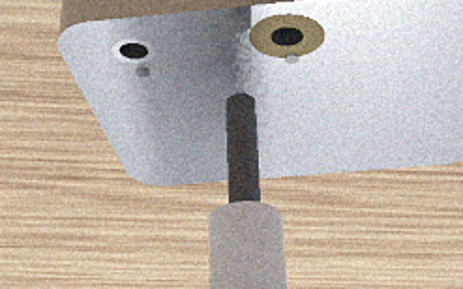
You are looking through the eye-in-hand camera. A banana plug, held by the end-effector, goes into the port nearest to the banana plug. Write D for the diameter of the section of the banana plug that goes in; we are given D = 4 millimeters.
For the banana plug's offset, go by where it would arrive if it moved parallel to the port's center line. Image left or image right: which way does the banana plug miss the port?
Image left
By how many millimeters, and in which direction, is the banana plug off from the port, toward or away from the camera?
3 mm away from the camera
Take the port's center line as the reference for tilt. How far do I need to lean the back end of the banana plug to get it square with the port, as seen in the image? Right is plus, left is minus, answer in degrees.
-2°
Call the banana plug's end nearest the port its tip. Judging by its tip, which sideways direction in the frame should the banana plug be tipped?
Right
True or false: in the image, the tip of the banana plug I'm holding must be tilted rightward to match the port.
True
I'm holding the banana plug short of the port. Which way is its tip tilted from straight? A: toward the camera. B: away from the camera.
B
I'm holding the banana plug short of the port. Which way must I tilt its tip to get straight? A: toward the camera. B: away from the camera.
A
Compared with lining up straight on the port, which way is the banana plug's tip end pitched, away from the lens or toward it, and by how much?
Away from the lens, 3°
